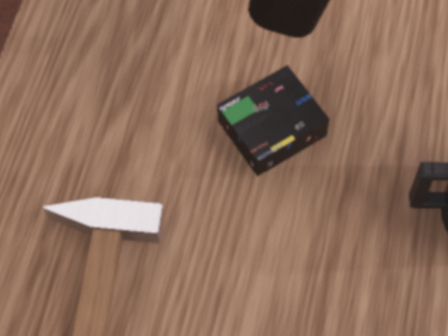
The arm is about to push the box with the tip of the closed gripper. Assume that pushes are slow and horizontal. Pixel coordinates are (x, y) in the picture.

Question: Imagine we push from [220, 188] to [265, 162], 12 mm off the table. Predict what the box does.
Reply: It slides, and turns counterclockwise by about 20° (seen from above).
